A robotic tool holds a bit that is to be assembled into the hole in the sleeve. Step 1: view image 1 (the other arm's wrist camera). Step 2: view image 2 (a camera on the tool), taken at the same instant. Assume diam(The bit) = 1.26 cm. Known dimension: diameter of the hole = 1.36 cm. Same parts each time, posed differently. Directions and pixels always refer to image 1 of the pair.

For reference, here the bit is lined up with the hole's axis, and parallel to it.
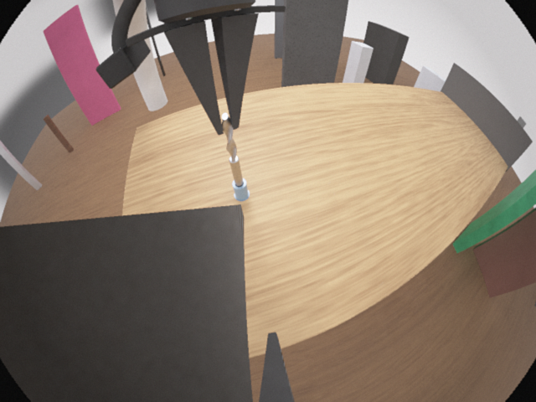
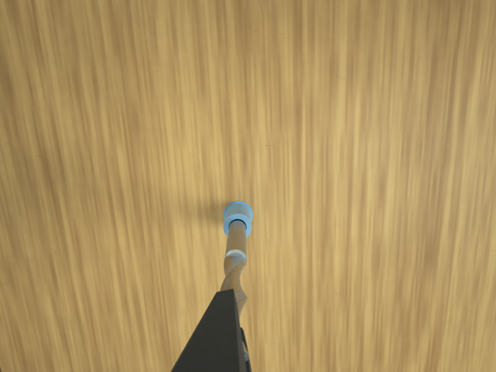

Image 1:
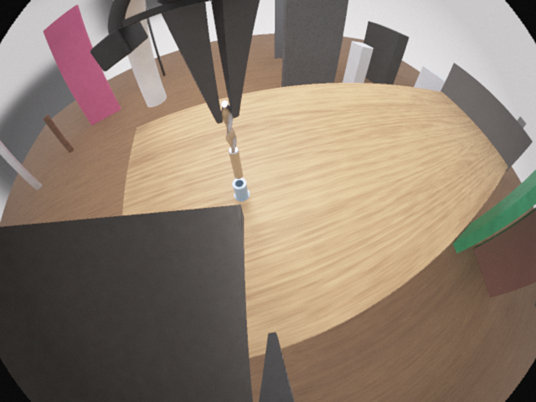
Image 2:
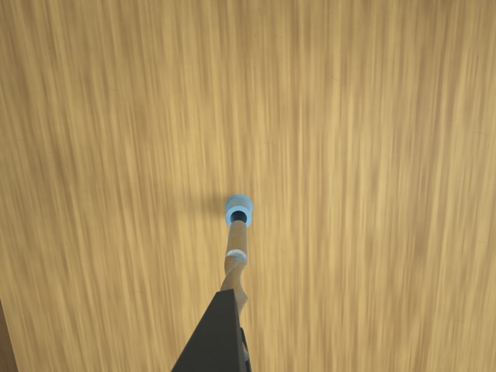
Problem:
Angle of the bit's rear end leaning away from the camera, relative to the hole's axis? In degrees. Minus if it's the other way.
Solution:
0
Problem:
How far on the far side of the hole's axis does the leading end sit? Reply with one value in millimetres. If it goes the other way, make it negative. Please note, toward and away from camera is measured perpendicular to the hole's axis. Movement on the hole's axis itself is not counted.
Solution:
0.2
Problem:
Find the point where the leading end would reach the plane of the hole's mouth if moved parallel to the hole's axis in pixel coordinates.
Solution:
[240, 182]
